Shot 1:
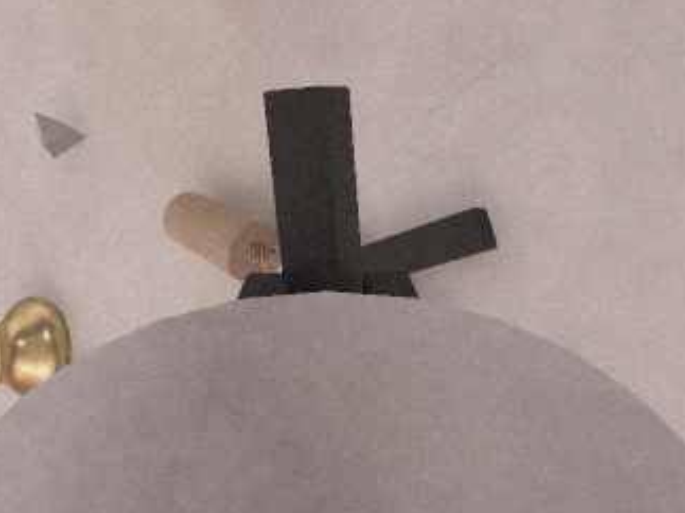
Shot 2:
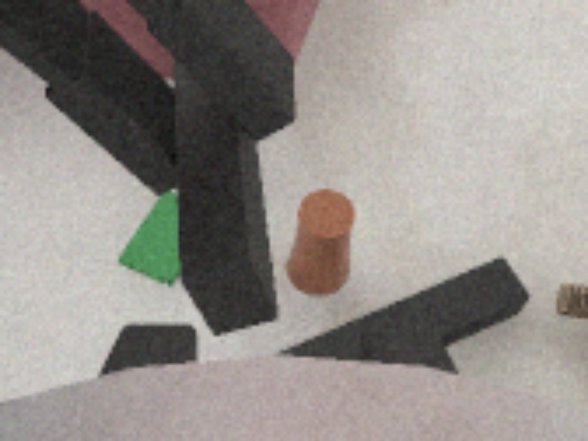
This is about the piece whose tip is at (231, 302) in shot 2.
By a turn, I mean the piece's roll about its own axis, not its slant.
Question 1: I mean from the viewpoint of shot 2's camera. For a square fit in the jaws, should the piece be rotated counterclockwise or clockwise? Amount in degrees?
18 degrees counterclockwise
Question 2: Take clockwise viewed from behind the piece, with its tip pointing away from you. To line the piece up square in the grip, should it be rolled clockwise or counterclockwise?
clockwise
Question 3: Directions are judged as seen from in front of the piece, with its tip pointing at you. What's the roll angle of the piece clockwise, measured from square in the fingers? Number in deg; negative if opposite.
18
